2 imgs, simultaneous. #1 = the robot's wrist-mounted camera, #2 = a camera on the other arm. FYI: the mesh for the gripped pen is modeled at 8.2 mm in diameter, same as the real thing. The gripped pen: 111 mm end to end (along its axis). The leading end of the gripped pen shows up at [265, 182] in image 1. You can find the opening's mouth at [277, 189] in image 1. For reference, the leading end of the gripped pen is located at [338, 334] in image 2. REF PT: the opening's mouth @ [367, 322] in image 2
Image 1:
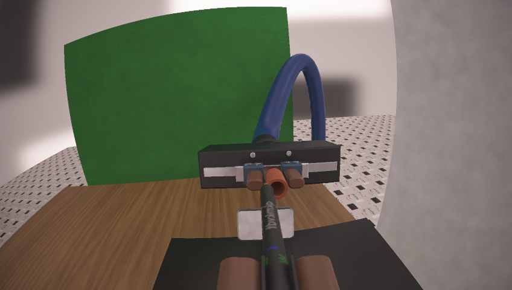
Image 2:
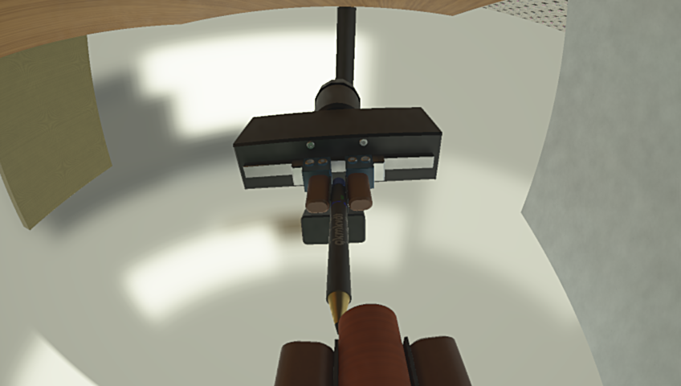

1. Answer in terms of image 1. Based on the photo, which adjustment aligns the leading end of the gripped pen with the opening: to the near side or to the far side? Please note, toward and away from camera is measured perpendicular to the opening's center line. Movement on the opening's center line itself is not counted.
Far side
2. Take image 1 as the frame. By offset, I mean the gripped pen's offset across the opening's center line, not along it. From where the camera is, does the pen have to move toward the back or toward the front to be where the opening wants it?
back
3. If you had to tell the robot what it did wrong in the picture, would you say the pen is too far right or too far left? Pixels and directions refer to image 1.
I'd say it's too far left.
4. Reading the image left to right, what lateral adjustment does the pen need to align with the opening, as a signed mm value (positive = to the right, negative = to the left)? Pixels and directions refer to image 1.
+6.6 mm
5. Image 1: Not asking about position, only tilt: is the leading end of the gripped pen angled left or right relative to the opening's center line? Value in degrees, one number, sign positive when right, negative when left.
0.8
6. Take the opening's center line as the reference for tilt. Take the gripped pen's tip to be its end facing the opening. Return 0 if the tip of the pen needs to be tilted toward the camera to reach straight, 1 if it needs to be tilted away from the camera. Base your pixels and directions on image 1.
1
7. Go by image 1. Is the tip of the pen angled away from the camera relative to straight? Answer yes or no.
no
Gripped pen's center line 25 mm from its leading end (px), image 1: [267, 197]
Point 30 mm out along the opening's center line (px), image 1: [282, 206]
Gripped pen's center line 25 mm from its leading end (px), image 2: [338, 277]
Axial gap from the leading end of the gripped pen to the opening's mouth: 0.6 mm
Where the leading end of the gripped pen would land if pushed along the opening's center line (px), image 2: [338, 335]
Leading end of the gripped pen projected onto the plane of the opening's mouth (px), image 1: [265, 182]
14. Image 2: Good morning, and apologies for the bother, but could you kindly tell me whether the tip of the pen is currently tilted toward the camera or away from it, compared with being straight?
Away
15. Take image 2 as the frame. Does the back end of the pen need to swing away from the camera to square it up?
Yes
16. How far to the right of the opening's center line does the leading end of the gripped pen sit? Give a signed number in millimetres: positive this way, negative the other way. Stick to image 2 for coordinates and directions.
-8.1
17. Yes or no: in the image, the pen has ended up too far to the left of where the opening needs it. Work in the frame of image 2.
Yes
